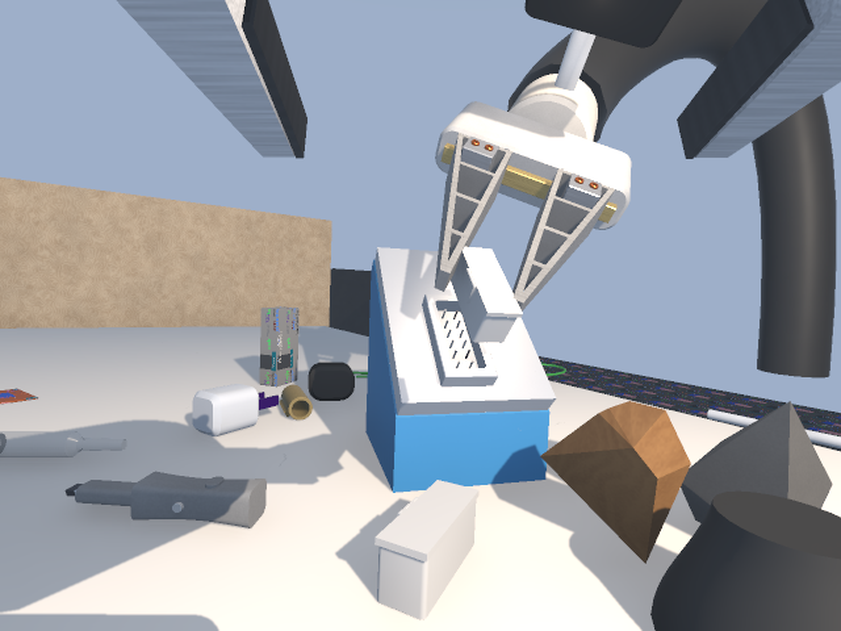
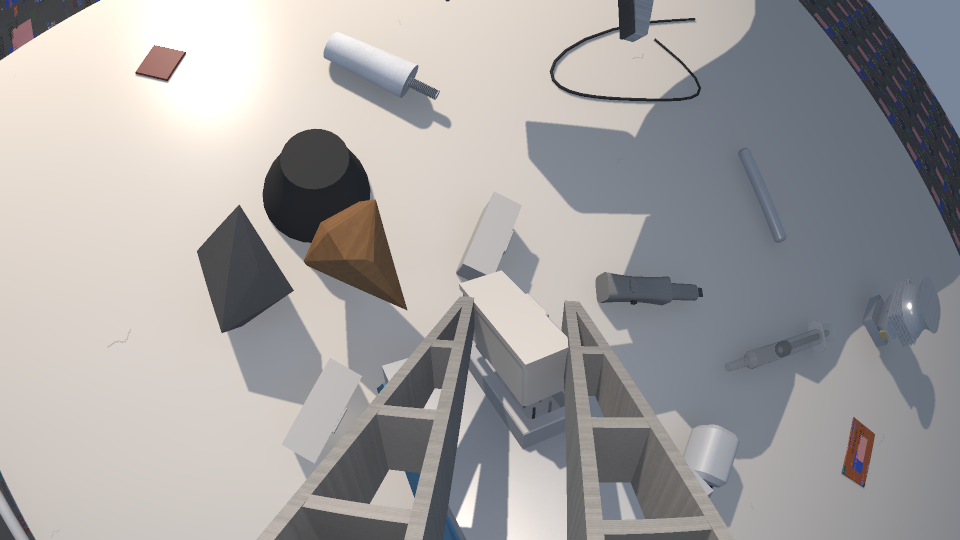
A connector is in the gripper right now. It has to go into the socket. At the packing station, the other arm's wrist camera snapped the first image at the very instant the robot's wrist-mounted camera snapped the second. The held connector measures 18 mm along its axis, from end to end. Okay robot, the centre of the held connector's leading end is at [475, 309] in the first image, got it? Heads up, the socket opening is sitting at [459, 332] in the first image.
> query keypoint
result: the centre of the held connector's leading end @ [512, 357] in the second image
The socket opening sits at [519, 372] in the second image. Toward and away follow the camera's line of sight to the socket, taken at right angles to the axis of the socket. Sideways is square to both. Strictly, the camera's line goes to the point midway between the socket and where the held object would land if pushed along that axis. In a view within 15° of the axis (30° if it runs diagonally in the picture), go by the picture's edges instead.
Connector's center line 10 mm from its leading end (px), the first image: [483, 292]
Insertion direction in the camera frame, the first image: [-0.21, 0.68, 0.70]
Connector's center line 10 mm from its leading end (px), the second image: [512, 333]
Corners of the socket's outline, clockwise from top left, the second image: [473, 344], [511, 331], [571, 403], [529, 420]
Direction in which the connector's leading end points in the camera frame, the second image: [0.05, 0.83, 0.56]
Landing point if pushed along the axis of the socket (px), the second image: [511, 383]
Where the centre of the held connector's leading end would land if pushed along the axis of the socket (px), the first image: [467, 326]
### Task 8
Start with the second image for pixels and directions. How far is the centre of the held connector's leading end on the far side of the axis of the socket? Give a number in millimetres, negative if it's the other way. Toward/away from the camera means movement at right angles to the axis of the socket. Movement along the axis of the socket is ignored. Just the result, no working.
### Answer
-5
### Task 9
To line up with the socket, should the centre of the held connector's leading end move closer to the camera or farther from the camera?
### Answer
Farther
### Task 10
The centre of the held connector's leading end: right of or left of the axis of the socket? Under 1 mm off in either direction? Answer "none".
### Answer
Left
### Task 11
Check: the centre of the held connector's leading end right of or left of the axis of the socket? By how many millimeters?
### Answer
3 mm left
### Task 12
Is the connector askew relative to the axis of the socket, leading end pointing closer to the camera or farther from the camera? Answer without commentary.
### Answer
Farther
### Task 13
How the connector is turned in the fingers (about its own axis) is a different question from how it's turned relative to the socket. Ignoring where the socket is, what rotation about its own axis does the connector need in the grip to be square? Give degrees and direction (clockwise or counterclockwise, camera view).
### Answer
31° clockwise
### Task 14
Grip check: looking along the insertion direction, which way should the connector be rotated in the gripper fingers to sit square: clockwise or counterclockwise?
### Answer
Clockwise
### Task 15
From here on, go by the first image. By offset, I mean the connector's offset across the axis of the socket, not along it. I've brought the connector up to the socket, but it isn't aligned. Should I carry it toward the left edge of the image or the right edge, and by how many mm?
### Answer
The left edge, 3 mm
